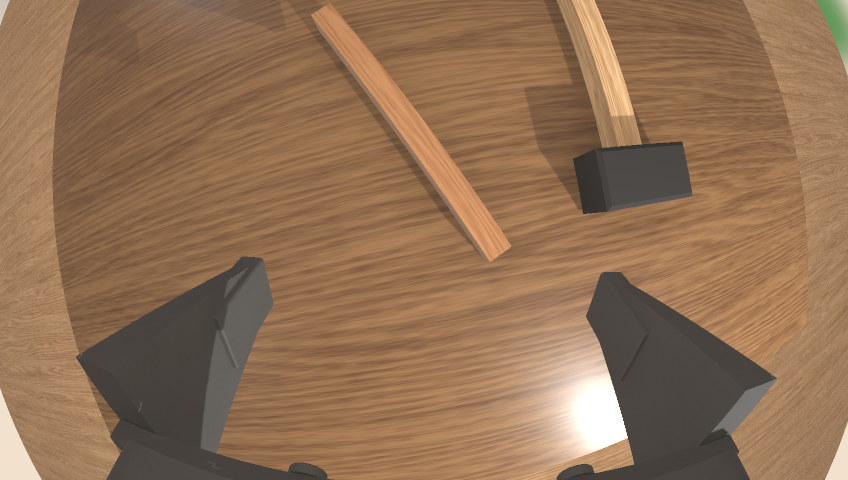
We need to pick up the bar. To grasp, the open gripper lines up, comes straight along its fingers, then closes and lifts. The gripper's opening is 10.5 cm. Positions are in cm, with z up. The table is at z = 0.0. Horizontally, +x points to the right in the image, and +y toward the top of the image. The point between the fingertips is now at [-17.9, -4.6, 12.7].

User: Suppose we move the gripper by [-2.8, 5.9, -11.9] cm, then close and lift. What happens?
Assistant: A finger hits the bar on the way in.
